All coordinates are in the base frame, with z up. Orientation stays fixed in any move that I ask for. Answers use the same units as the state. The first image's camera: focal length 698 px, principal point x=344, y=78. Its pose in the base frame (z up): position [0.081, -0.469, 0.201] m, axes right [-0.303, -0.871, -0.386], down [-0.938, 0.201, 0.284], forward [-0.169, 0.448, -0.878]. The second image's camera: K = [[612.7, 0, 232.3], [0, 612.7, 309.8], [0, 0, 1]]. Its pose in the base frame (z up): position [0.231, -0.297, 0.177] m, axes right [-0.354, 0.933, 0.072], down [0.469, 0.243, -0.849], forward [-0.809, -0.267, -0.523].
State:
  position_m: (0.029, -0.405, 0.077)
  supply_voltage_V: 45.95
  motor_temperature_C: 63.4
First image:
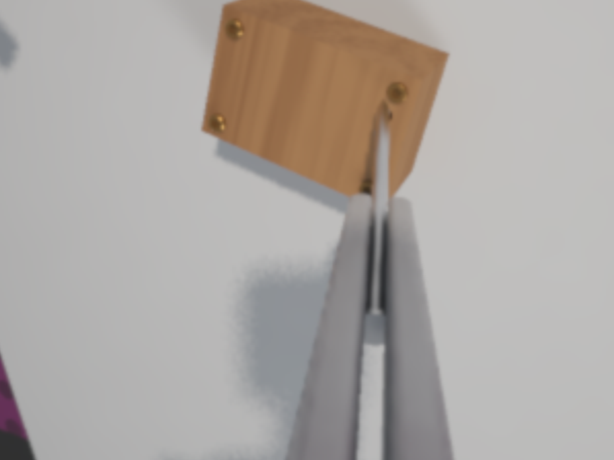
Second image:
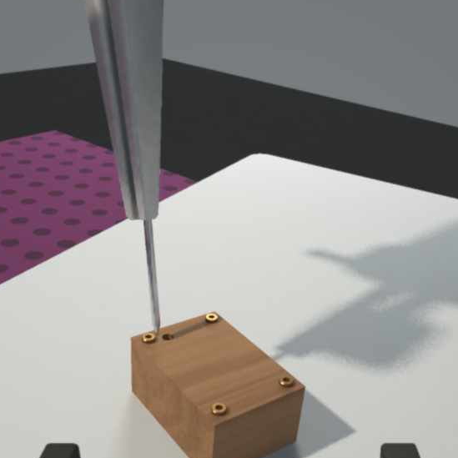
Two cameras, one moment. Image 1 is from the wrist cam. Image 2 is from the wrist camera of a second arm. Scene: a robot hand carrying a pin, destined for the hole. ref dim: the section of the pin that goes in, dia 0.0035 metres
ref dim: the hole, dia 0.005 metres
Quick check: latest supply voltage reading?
45.95 V

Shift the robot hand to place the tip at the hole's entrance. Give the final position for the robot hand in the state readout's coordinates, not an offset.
(0.024, -0.402, 0.074)
